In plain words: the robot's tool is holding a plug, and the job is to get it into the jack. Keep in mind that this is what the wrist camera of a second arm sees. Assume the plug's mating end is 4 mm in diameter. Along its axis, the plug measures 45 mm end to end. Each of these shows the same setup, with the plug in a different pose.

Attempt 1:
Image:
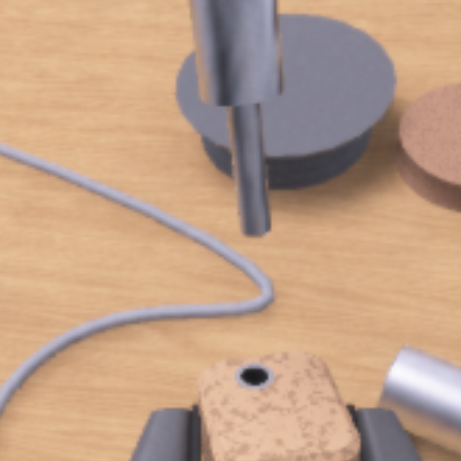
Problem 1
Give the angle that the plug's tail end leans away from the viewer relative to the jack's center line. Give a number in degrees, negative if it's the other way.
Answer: 4

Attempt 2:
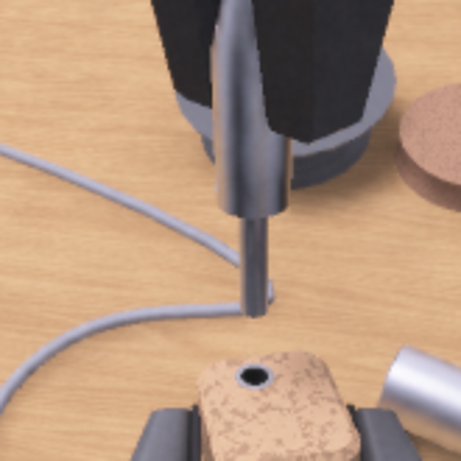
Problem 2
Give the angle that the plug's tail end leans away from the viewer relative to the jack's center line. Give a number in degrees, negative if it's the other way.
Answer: 0

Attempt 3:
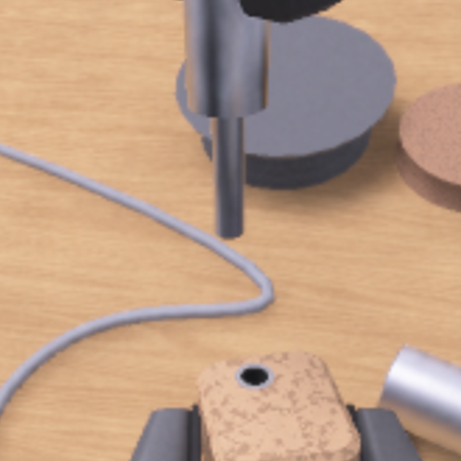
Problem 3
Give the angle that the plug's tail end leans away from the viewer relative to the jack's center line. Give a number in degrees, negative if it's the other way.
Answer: 0

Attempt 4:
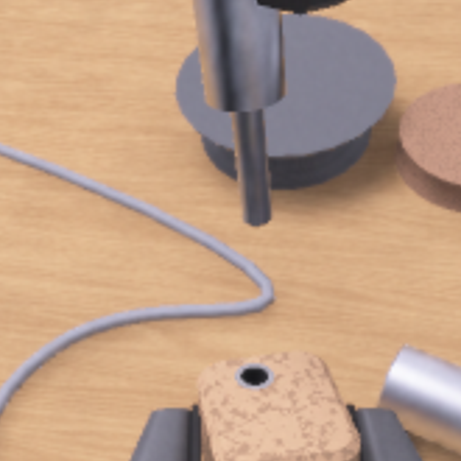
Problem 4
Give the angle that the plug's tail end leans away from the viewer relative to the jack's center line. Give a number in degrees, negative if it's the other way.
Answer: -4

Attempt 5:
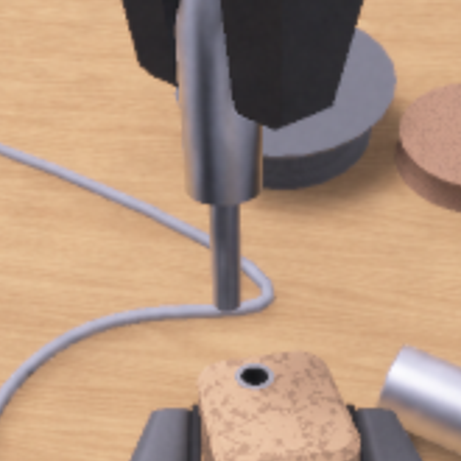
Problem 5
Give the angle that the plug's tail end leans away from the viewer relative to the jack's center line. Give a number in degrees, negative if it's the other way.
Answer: 0

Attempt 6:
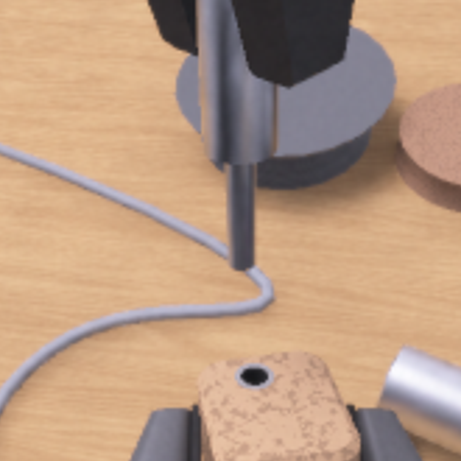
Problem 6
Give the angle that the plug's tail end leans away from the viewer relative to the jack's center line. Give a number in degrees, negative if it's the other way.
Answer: 0

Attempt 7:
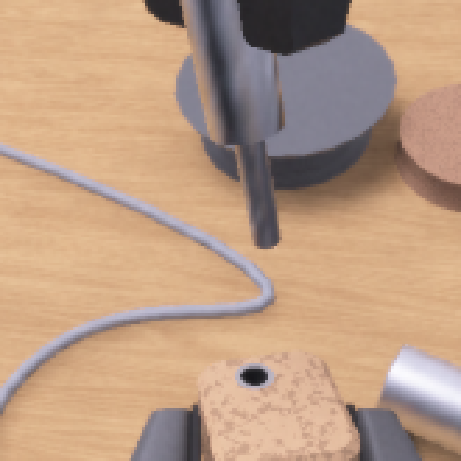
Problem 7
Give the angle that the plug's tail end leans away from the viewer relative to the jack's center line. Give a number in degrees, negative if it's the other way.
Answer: -5
